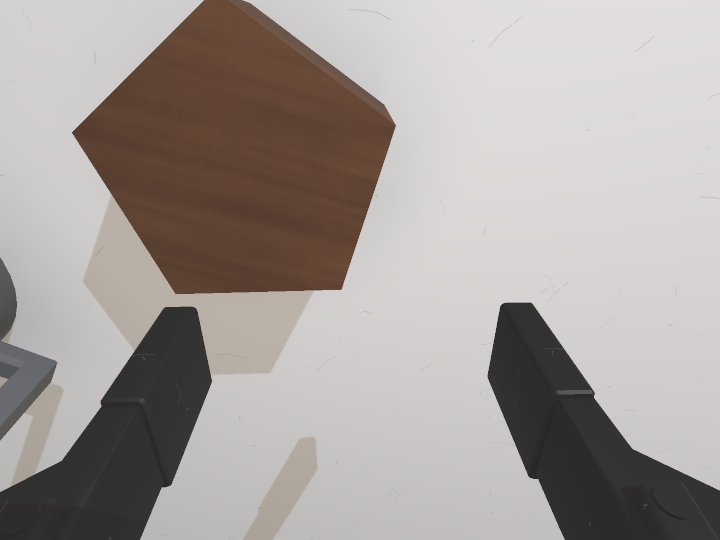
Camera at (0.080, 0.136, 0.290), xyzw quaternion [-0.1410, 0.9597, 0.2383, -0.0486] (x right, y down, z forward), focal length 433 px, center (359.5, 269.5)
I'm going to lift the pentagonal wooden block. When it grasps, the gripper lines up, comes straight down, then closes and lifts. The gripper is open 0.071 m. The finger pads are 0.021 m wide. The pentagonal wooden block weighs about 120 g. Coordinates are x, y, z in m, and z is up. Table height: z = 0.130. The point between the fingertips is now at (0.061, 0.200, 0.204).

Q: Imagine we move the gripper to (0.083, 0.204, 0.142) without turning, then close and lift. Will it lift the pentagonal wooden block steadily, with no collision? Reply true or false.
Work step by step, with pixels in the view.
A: Open fingertips: (192, 234) and (385, 232)
Their height above the table: 0.012 m
Way in: a finger hits the pentagonal wooden block at (141, 237).
Answer: false

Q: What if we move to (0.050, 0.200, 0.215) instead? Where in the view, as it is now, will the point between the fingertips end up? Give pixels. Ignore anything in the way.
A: (396, 383)

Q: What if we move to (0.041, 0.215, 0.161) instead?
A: (390, 312)
